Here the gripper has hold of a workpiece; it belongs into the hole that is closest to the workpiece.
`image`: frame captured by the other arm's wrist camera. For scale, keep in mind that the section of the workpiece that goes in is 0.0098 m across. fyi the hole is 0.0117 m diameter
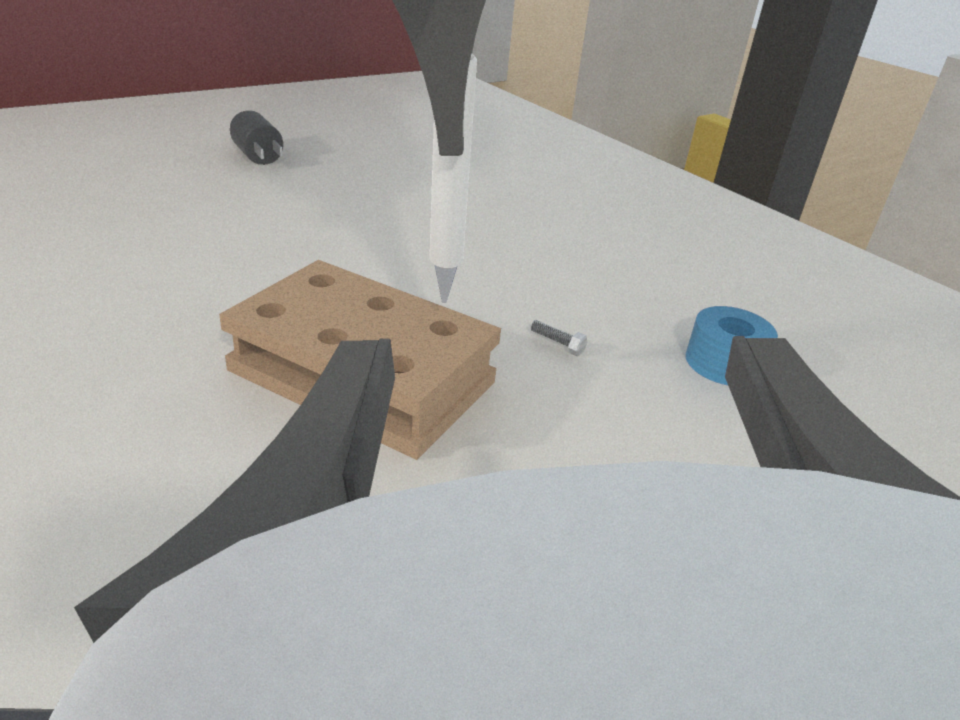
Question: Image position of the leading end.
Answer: (444, 301)
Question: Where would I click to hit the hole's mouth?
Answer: (443, 328)
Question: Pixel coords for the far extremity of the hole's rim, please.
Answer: (444, 320)
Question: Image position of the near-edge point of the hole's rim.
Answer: (443, 335)
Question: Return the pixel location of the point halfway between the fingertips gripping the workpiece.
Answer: (454, 142)
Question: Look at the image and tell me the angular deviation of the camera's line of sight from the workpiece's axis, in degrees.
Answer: 51°
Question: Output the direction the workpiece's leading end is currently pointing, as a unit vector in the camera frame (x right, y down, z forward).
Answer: [-0.07, 0.73, 0.68]
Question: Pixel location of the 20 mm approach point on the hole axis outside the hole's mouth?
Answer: (446, 285)
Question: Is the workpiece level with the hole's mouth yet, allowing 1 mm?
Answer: no
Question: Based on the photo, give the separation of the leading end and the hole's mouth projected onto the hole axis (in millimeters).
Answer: 12.1 mm
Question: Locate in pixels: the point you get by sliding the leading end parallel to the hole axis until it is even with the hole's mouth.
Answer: (442, 327)
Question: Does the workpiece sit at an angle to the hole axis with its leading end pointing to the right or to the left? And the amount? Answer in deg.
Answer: right, 1°
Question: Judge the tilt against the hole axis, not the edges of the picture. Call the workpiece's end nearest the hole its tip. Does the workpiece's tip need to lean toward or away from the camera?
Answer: It needs to lean toward the camera.
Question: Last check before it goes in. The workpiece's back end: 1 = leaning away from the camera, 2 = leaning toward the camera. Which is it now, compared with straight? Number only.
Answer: 2
